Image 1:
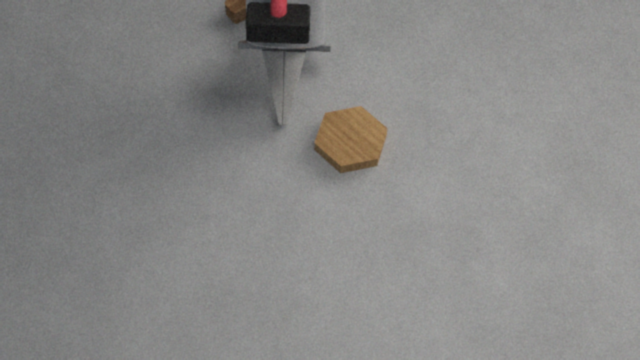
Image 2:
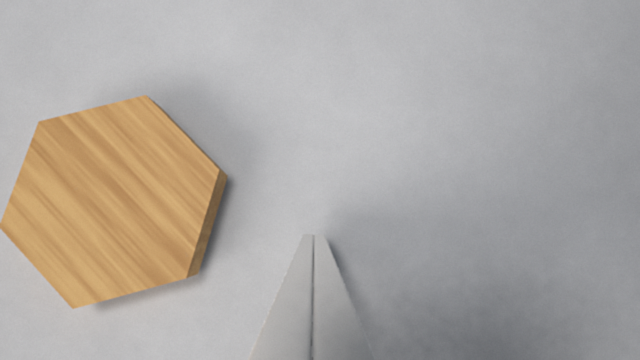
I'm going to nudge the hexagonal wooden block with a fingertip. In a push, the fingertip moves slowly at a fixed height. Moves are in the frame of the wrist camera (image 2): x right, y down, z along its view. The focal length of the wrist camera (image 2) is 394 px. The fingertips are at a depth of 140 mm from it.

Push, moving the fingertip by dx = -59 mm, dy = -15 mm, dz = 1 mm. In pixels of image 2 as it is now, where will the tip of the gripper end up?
[147, 207]

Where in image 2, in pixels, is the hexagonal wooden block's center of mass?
[120, 199]

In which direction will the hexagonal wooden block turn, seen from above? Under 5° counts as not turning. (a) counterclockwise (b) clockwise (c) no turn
c
